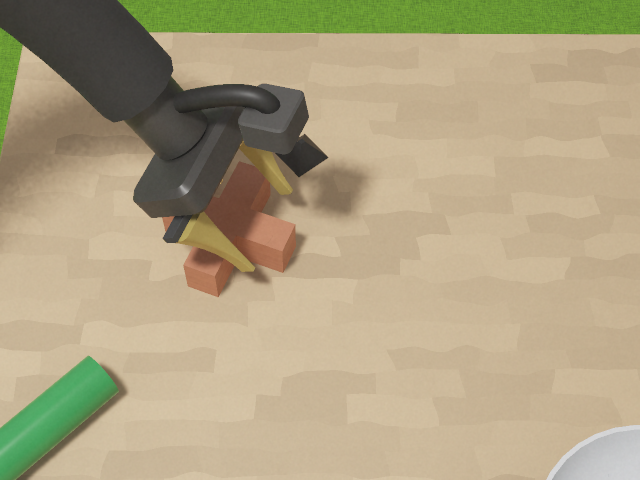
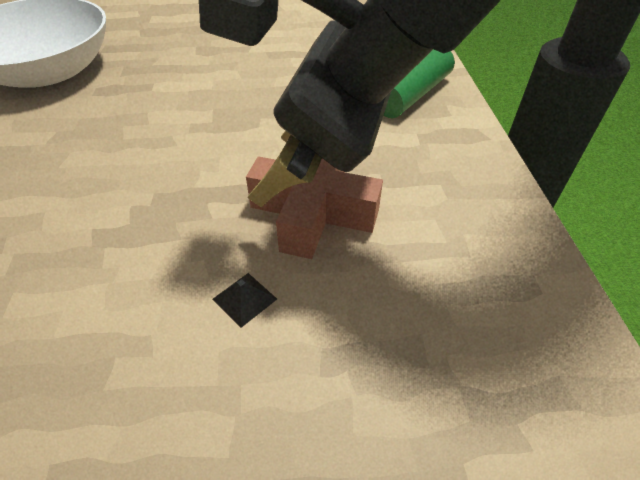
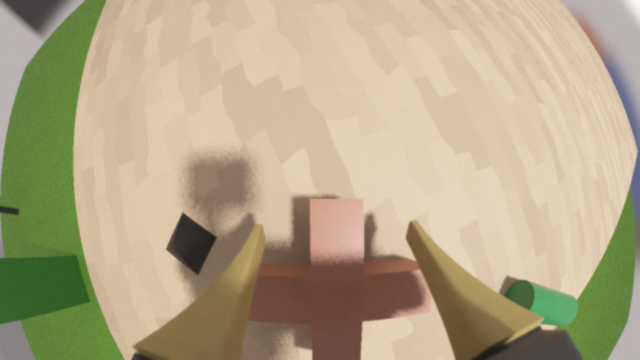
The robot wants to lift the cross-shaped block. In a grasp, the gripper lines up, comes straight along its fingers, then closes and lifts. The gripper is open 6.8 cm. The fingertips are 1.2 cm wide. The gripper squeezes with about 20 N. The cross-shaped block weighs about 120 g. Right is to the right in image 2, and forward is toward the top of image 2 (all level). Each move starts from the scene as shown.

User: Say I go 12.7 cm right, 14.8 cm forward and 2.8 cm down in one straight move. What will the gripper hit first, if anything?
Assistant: The cross-shaped block

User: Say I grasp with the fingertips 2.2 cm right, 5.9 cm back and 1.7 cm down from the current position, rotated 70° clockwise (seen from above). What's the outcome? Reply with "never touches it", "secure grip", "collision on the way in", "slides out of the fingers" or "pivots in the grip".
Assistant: slides out of the fingers

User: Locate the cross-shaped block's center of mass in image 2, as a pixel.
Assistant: (314, 194)

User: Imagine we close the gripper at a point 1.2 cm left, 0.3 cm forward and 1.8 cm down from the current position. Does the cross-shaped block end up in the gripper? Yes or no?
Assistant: Yes

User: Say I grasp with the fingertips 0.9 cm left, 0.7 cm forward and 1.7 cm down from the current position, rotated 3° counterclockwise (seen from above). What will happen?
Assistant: It's held firmly, and lifts cleanly.

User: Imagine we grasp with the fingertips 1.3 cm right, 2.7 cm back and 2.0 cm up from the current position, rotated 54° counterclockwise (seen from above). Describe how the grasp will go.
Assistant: The fingers miss it, and close on air.

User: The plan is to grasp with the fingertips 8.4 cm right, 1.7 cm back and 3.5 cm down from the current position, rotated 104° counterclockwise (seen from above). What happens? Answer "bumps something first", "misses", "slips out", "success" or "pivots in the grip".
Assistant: bumps something first

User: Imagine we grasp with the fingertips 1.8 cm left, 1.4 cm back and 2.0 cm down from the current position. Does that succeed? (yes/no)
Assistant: yes

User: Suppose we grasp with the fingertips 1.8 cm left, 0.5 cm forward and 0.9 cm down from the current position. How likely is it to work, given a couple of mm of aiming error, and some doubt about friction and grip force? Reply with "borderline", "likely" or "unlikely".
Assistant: likely

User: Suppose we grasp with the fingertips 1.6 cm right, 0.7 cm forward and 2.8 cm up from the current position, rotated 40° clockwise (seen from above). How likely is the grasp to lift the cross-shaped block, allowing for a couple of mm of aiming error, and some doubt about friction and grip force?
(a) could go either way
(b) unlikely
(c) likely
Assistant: b
